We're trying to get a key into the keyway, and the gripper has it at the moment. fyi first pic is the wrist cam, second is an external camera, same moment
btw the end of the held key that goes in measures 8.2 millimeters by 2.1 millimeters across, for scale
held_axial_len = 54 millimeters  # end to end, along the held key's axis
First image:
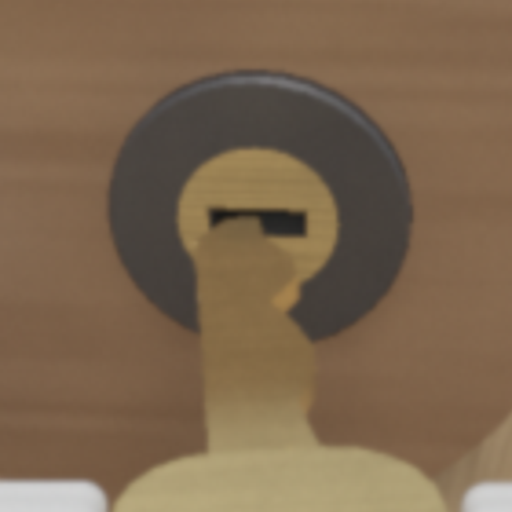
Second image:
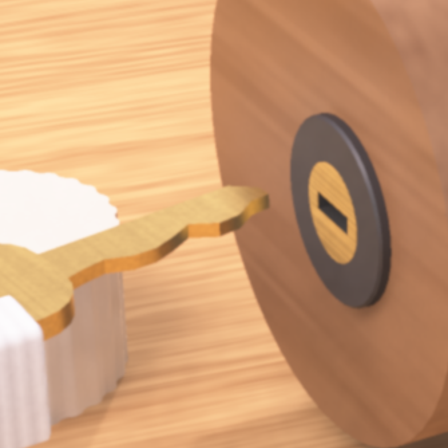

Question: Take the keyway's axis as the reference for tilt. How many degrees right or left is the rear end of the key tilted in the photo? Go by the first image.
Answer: 10° right.

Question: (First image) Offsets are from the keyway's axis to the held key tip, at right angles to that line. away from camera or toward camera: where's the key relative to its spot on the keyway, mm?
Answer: toward camera, 4.9 mm

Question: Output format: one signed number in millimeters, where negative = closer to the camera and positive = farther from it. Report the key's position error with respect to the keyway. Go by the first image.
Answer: -4.9
